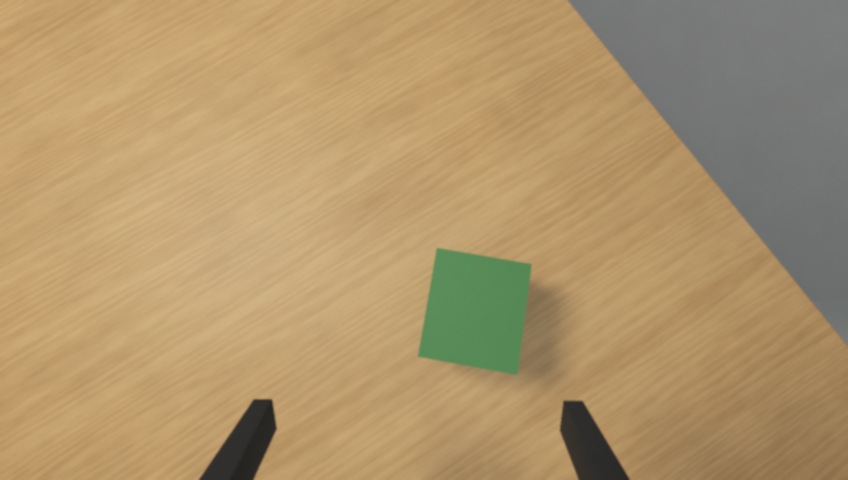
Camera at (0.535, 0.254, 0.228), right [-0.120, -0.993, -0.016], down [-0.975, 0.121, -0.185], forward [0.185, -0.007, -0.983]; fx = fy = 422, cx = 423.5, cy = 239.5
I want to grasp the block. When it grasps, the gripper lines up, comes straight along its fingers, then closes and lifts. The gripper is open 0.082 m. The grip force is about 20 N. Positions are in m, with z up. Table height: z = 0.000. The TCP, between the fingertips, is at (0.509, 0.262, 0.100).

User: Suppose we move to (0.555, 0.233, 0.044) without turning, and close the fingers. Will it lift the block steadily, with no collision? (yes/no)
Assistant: yes

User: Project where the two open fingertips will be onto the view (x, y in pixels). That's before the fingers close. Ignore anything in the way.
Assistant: (380, 268) and (568, 268)

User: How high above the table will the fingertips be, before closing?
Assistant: 0.044 m

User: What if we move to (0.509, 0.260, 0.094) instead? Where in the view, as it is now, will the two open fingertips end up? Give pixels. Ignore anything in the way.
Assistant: (287, 409) and (560, 410)

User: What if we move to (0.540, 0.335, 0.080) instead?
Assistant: (81, 334) and (315, 334)

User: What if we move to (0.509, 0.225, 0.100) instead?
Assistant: (400, 398) and (687, 400)

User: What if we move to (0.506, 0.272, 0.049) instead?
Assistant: (294, 396) and (497, 397)

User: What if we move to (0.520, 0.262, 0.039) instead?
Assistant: (324, 356) and (513, 356)

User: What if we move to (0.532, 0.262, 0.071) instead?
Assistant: (300, 330) and (525, 330)

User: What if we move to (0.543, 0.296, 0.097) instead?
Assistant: (161, 309) and (426, 310)
